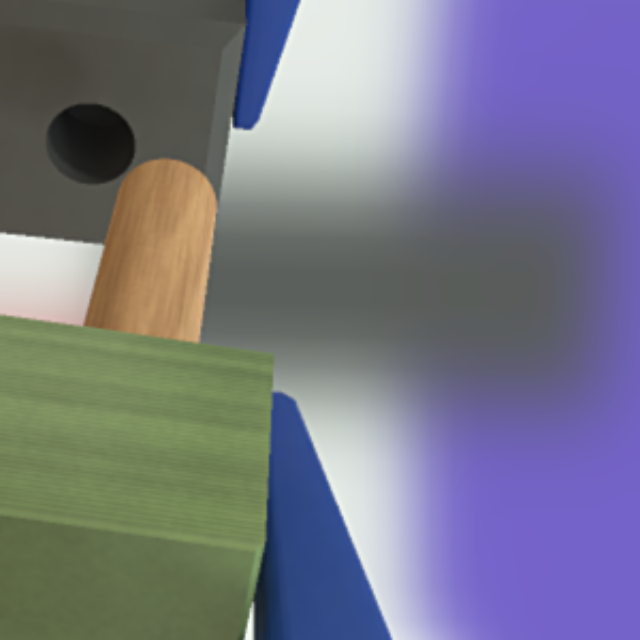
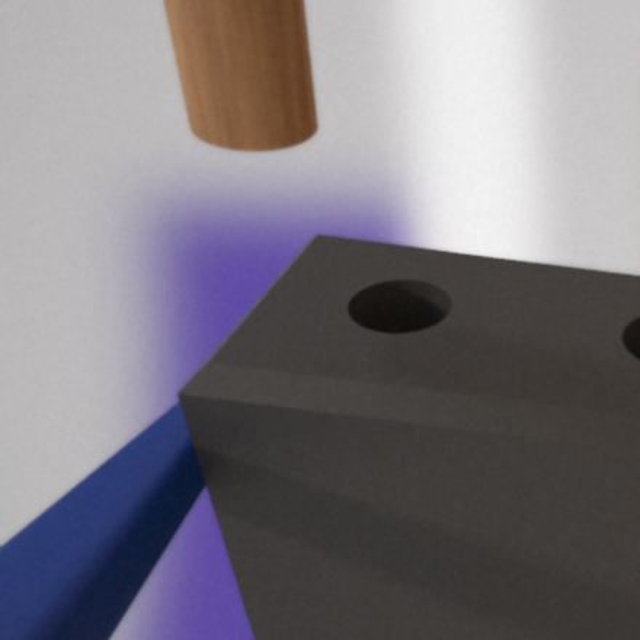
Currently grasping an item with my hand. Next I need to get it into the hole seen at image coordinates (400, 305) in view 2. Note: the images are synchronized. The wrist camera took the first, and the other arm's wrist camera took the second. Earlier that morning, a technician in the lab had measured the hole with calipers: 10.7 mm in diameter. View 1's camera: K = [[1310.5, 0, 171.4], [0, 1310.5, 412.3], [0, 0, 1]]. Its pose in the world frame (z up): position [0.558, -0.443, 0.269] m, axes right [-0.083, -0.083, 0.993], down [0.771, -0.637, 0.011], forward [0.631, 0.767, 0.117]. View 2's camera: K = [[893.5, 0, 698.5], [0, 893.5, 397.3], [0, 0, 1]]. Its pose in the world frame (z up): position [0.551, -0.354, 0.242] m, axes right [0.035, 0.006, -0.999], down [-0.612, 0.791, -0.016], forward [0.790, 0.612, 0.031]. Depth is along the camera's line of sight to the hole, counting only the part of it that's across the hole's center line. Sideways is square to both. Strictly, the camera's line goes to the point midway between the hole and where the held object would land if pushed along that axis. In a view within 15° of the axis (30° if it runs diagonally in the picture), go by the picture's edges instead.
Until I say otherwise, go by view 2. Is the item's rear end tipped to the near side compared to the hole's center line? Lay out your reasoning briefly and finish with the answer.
Tip at (255,124)
10 mm back along its center line: (236,8)
If it were straight, that would be at (231,6)
The difference has a component of 2.2 px to the near side
At about 3.61 px/mm, that's 2.2 / 3.61 = 0.6 mm
Its rear end leans asin(0.6 / 10) = 3° that way, so its tip points to the far side
=> Yes

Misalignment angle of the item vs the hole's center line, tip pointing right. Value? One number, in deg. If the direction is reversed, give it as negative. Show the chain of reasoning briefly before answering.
Tip at (255,124)
10 mm back along its center line: (236,8)
If it were straight, that would be at (231,6)
The difference has a component of 5.4 px right
At about 13.59 px/mm, that's 5.4 / 13.59 = 0.4 mm
Its rear end leans asin(0.4 / 10) = 2° that way, so its tip points left
=> -2

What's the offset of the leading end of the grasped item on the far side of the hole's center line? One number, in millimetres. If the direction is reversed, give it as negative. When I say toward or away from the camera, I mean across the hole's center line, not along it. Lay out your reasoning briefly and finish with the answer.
View 2: tip at (255,124), hole at (400,305)
View 1: tip at (166,204), hole at (90,144)
Let g be the gap along the axis, d the offset away from view 2's camera, and s the offset to the right in view 2
s ≈ -10.5 mm
In view 2 it looks 16.7 mm out along the axis: 0.84 g + 0.53 d + 0.03 s = 16.7
In view 1 it looks 8.8 mm across the axis (right is positive): 0.49 d - 0.87 s = 8.8
Solving: g = 20.7 mm, d = -0.7 mm
=> -0.7

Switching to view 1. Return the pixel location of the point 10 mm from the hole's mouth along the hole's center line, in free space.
(83,186)

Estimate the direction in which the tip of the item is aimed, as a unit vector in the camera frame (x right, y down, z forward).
[0.09, -0.59, 0.80]

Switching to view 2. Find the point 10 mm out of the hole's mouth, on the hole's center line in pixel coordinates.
(391,221)

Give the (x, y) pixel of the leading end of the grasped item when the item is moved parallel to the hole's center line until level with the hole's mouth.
(294,320)

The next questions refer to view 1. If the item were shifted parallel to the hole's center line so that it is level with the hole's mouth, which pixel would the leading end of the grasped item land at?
(173,114)

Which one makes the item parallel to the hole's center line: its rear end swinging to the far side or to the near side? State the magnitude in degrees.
2 degrees to the far side
